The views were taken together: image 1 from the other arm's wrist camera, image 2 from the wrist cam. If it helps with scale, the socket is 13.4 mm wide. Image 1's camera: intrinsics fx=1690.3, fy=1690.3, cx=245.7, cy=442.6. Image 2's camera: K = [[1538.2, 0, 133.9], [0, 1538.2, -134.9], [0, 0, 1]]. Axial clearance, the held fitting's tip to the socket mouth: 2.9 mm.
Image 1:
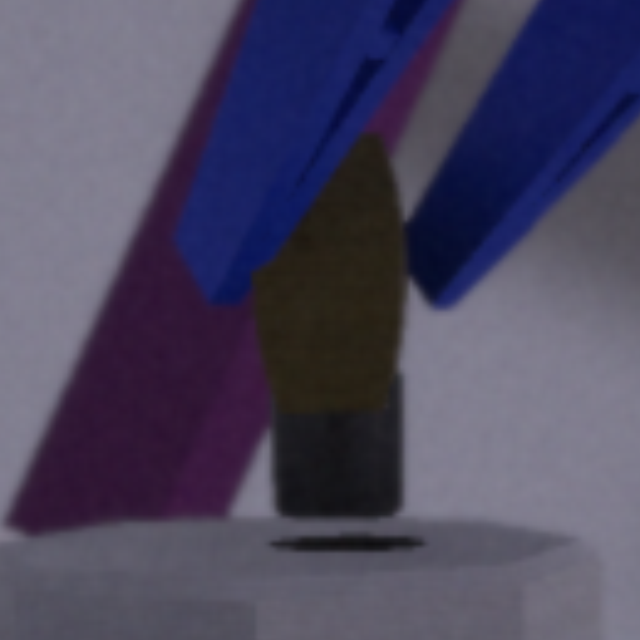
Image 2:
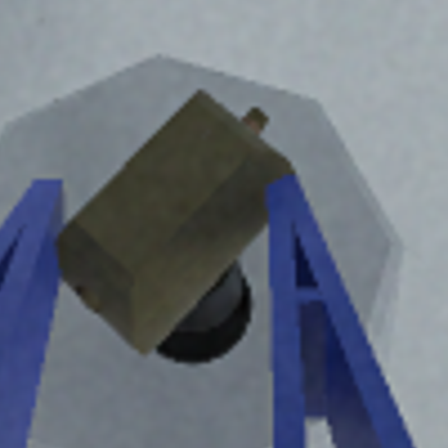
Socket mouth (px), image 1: (348, 543)
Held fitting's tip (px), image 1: (338, 511)
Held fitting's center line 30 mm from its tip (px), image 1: (335, 191)
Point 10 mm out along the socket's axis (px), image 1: (346, 436)
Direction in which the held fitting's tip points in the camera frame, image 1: [0.01, 1.00, 0.10]
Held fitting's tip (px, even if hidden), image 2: (192, 282)
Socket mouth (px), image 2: (192, 304)
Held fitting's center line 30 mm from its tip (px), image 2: (168, 197)
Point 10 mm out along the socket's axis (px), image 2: (187, 276)
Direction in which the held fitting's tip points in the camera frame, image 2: [0.12, 0.53, 0.84]
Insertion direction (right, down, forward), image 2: [0.09, 0.57, 0.82]
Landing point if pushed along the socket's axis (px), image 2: (194, 290)
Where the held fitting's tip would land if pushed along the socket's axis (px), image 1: (338, 541)

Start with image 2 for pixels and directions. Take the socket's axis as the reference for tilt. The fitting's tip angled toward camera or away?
away

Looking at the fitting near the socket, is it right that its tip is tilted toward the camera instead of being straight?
No

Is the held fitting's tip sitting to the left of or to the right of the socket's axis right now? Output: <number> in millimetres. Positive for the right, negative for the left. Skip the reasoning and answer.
0.5

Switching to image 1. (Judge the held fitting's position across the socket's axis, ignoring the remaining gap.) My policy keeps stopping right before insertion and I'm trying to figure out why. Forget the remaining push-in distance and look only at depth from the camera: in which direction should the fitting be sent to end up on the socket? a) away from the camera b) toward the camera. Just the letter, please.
b

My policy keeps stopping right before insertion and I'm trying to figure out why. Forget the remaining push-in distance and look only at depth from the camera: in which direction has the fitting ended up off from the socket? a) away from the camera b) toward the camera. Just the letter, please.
a
